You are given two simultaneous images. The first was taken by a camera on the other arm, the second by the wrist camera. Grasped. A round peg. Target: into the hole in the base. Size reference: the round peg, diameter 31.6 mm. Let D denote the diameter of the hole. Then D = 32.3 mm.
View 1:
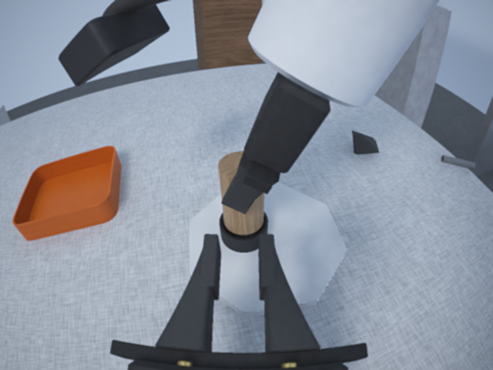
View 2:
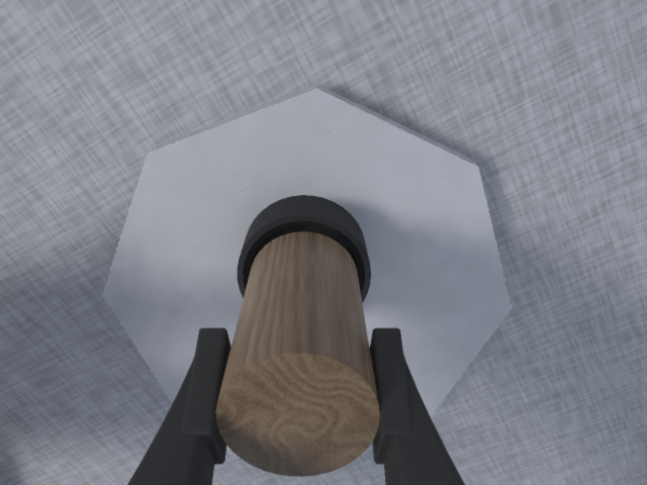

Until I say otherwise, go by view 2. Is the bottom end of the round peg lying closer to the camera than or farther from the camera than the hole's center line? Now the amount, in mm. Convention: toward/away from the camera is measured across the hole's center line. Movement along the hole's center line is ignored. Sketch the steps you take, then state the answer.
View 2: tip at (303, 281), hole at (304, 277)
View 1: tip at (243, 219), hole at (243, 220)
Let g be the gap along the axis, d the offset away from view 2's camera, and s the offset to the right in view 2
s ≈ 0.0 mm
In view 2 it looks 1.1 mm out along the axis: 0.48 g + 0.88 d = 1.1
In view 1 it looks 1.4 mm out along the axis: 0.65 g - 0.22 d + 0.73 s = 1.4
Solving: g = 2.2 mm, d = 0.1 mm
Final answer: 0.1 mm farther
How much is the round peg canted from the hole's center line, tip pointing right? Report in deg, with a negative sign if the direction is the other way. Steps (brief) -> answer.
Tip at (303, 281)
50 mm back along its center line: (298, 403)
If it were straight, that would be at (298, 403)
The difference has a component of 0.0 px left
At about 4.97 px/mm, that's 0.0 / 4.97 = 0.0 mm
Its rear end leans asin(0.0 / 50) = 0° that way
Final answer: 0
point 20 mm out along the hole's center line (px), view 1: (243, 203)
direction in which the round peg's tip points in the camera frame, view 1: [0.01, 0.73, 0.68]
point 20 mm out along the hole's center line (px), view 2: (302, 314)
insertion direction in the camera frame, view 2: [0.00, -0.43, 0.90]
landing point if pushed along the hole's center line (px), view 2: (304, 277)
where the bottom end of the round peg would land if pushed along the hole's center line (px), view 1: (243, 220)
